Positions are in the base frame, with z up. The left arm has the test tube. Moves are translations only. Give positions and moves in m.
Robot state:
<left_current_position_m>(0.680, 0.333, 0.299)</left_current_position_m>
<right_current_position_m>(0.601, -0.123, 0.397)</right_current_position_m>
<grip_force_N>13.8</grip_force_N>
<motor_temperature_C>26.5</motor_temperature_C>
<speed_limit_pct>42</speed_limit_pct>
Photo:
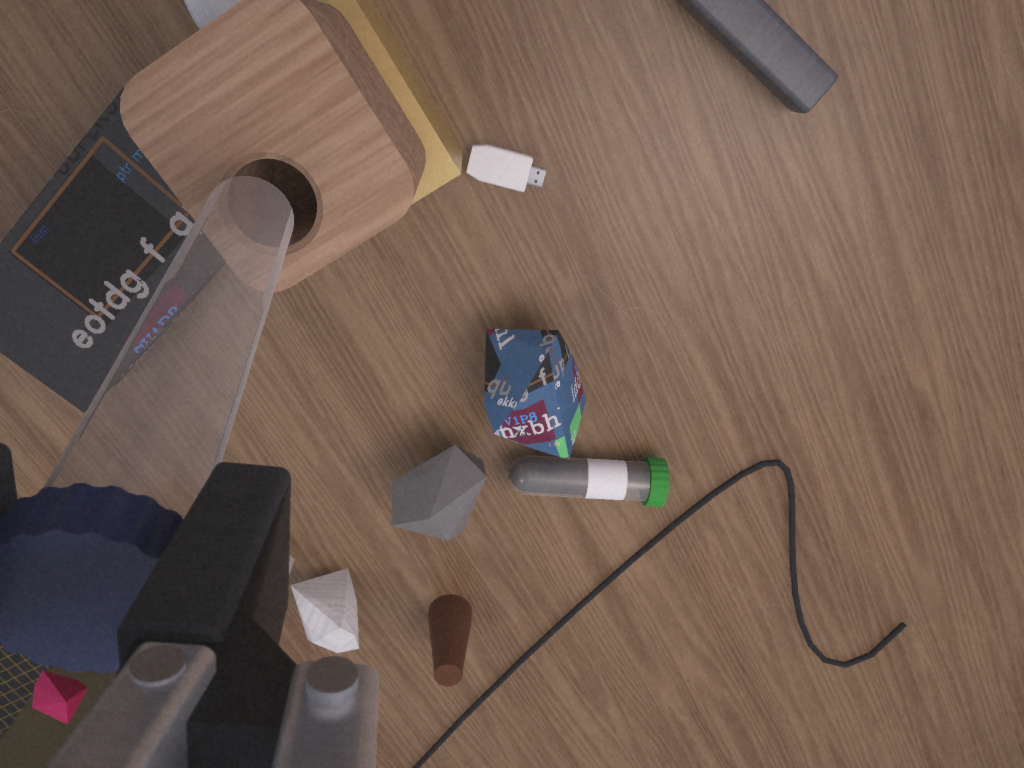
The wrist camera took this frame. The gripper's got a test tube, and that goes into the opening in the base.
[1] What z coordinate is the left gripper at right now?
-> 0.299 m
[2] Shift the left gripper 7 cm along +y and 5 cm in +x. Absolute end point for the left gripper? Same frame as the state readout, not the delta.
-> (0.730, 0.403, 0.299)
